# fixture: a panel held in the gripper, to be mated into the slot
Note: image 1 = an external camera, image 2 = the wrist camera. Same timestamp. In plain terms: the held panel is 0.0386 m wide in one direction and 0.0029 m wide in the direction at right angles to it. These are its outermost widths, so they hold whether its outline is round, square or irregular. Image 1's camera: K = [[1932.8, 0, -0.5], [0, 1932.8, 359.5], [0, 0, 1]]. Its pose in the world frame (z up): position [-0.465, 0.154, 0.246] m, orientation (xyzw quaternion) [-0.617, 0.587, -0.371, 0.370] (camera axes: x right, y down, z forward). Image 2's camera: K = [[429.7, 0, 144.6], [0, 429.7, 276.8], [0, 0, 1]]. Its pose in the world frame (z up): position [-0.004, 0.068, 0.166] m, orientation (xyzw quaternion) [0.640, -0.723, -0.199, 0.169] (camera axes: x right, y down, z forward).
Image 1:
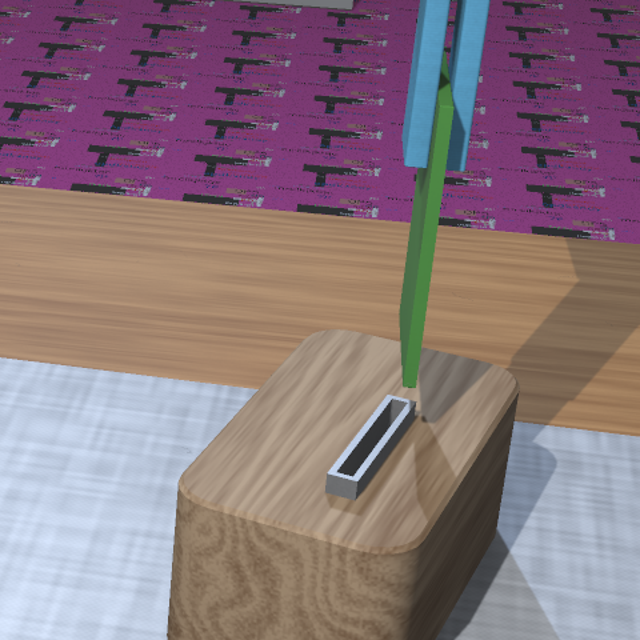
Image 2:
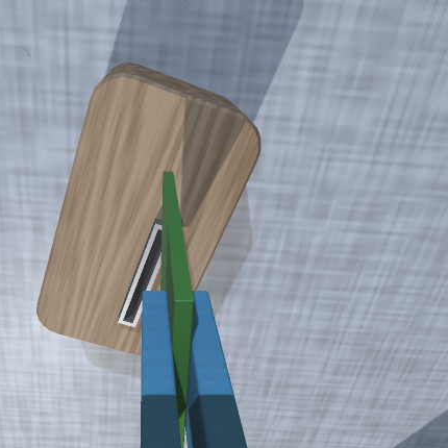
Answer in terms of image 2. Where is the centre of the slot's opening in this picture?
(144, 279)

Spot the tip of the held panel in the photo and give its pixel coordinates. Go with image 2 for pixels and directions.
(166, 233)

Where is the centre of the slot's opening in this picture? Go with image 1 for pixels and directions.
(373, 436)

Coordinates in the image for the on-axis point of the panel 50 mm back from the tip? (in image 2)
(174, 335)

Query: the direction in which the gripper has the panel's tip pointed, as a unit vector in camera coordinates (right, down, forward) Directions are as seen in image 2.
[0.01, -0.50, 0.86]

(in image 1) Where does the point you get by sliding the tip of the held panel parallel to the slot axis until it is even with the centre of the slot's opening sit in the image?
(401, 392)

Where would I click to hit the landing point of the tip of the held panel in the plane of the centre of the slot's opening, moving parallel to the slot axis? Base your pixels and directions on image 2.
(165, 219)

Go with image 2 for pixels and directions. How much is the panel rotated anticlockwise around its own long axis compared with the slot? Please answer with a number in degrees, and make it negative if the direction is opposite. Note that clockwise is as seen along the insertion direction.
19

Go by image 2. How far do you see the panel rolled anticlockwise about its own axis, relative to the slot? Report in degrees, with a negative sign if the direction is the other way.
19

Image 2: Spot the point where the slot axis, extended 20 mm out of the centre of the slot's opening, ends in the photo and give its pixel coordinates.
(143, 311)

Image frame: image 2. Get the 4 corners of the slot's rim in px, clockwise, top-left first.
(158, 229), (169, 232), (132, 323), (122, 320)

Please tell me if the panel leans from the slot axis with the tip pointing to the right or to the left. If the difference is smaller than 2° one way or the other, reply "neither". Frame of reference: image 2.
neither

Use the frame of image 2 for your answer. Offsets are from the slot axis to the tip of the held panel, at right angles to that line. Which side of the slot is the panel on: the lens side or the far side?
the lens side

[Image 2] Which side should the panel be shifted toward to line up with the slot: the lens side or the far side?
the far side

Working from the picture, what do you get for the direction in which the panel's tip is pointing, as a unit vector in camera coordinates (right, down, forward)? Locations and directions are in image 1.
[-0.02, 0.89, 0.45]

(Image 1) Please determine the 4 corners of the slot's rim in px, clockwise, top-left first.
(392, 398), (408, 402), (353, 476), (336, 472)

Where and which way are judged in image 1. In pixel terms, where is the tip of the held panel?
(407, 350)

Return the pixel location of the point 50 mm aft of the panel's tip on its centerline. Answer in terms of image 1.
(433, 148)

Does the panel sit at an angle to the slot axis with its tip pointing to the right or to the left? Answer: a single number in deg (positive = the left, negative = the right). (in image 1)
0

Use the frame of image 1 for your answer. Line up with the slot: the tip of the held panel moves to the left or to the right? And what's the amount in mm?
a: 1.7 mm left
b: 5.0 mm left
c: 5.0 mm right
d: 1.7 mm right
b

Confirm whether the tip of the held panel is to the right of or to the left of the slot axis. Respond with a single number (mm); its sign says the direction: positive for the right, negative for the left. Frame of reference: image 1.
5.0
